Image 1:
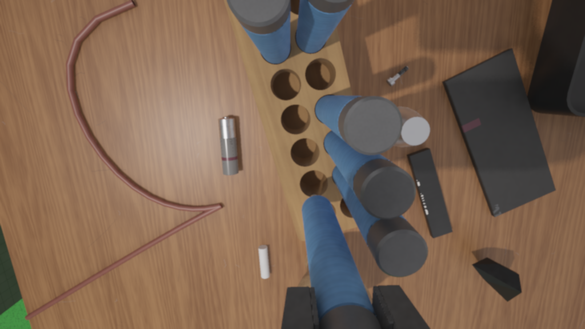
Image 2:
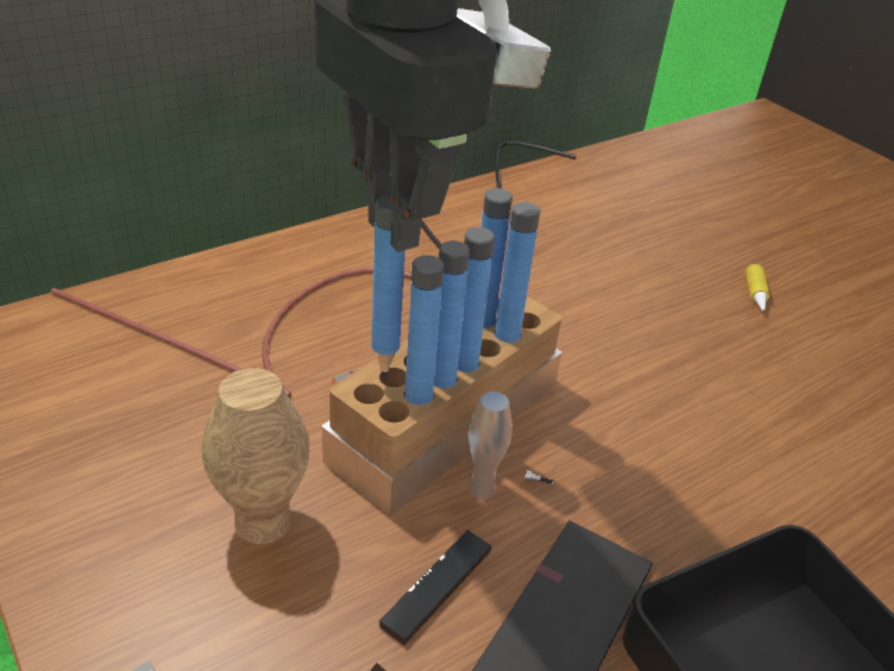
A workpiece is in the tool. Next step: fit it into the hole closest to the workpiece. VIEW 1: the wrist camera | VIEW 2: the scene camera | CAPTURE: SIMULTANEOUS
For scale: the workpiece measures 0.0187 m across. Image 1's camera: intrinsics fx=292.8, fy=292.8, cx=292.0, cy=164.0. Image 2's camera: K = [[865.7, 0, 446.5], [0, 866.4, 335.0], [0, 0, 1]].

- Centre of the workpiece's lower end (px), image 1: [313, 195]
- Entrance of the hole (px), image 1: [313, 183]
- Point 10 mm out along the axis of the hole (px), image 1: [315, 188]
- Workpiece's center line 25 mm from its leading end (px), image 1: [316, 208]
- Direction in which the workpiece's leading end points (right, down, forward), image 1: [-0.02, -0.23, 0.97]
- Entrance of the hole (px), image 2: [393, 377]
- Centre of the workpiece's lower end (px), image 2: [384, 376]
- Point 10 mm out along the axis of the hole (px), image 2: [394, 366]
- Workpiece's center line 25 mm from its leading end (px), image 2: [385, 348]
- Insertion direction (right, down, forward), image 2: [-0.07, 0.77, 0.63]
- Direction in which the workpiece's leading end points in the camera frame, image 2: [-0.08, 0.77, 0.63]
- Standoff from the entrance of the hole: 3.1 mm
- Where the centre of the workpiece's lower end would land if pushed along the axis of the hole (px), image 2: [384, 380]
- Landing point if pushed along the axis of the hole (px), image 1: [312, 193]
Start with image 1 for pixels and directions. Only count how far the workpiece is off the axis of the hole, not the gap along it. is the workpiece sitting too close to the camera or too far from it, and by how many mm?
too far from the camera, 6.8 mm
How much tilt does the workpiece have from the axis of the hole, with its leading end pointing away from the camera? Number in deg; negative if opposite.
0.1
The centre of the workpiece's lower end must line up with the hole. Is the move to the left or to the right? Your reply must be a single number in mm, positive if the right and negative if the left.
2.3
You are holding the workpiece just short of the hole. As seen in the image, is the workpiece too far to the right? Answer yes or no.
No
